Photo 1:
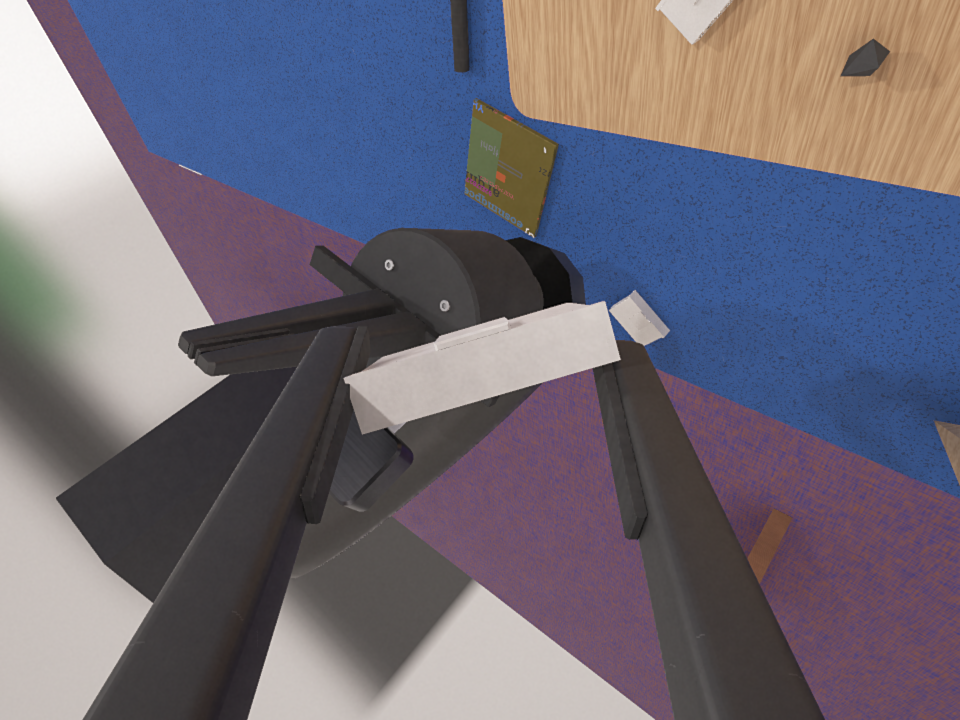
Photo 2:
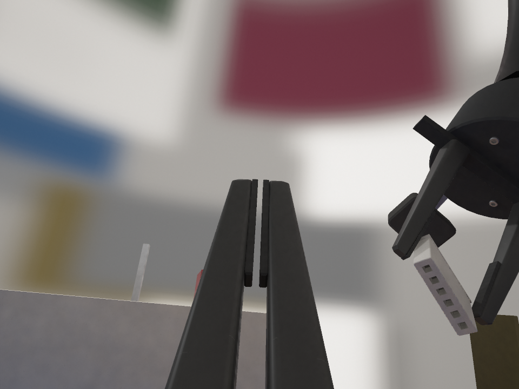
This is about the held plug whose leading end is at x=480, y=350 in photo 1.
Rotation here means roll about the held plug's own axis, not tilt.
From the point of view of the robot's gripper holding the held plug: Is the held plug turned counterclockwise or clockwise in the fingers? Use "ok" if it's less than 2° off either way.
Counterclockwise
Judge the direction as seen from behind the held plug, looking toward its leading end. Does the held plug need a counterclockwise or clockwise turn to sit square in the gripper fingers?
Clockwise
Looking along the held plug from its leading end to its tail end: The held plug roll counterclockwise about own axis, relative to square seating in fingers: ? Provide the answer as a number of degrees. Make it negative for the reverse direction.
-19
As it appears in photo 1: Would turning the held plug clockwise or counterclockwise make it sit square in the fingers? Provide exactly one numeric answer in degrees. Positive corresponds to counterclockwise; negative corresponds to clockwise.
-19
